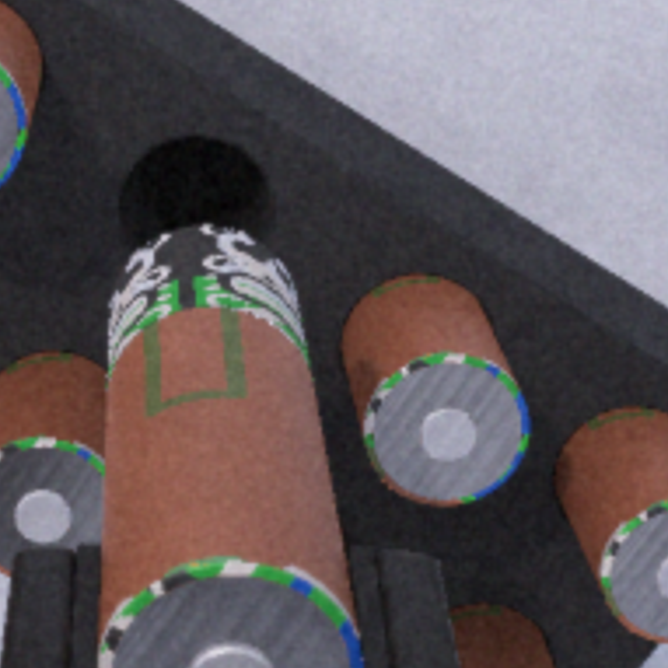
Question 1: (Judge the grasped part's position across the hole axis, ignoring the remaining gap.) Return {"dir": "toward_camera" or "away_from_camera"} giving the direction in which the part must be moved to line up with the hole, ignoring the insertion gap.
{"dir": "away_from_camera"}

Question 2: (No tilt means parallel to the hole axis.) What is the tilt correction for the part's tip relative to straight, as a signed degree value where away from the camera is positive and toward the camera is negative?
+5°
